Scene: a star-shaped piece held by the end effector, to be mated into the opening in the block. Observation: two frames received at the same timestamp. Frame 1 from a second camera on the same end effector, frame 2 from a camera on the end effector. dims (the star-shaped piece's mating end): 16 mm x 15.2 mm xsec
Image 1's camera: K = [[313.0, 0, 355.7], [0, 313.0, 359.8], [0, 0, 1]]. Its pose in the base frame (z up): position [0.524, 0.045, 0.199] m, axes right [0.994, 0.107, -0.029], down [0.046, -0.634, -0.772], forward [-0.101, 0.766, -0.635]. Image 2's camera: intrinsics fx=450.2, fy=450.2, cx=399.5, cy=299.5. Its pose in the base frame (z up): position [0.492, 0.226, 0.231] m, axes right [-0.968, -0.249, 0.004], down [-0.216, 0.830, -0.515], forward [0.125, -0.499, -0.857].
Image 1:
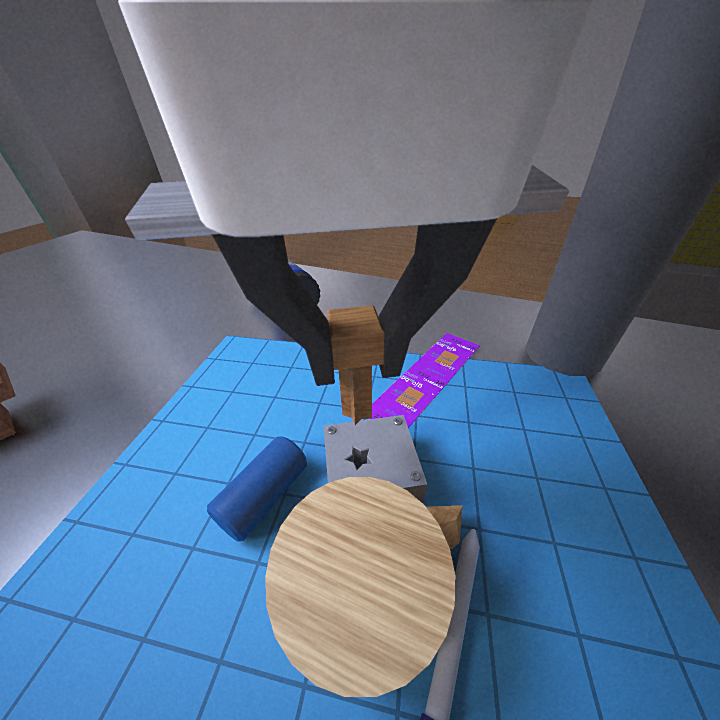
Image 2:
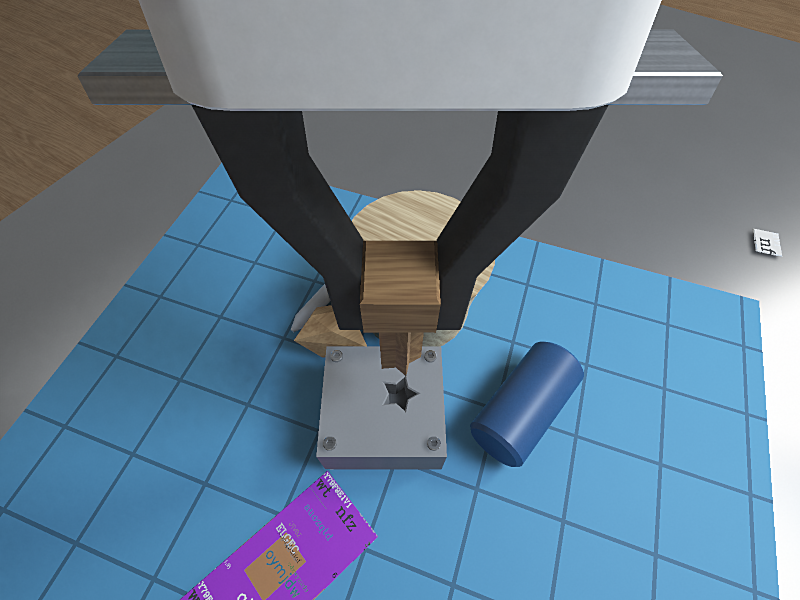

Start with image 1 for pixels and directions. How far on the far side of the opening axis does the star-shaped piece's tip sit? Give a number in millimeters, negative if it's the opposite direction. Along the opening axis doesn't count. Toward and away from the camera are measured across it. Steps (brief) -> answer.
Image 1: bottom at [357, 413], opening at [359, 457]
Image 2: bottom at [399, 357], opening at [399, 393]
Let g be the gap along the axis, d the offset away from image 1's camera, and s the offset to the right in image 1
s ≈ 0.0 mm
In image 1 it looks 22.7 mm out along the axis: 0.55 g + 0.84 d = 22.7
In image 2 it looks 13.8 mm out along the axis: 0.33 g - 0.94 d + 0.11 s = 13.8
Solving: g = 41.5 mm, d = -0.1 mm
=> -0.1

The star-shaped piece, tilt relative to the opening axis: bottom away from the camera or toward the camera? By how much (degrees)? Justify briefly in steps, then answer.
If it were straight, the star-shaped piece would be seen about 41° from end-on
It's seen about 41° from end-on
Its tail end leans 41 - 41 = 0°
=> 0°

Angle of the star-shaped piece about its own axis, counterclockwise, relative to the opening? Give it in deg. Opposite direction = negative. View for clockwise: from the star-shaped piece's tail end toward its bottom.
0
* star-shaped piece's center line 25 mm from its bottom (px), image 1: [356, 379]
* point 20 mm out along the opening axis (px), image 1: [358, 437]
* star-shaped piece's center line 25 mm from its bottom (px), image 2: [399, 327]
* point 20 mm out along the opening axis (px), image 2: [399, 377]
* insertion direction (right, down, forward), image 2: [0.00, 0.51, 0.86]
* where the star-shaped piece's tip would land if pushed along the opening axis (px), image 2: [399, 393]
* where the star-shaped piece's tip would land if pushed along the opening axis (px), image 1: [359, 457]

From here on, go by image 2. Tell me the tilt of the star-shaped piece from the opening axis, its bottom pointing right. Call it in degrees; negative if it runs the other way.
0

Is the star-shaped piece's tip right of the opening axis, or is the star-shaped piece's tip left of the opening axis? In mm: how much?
0.0 mm

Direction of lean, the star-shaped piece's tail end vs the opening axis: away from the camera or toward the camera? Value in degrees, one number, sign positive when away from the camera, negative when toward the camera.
0
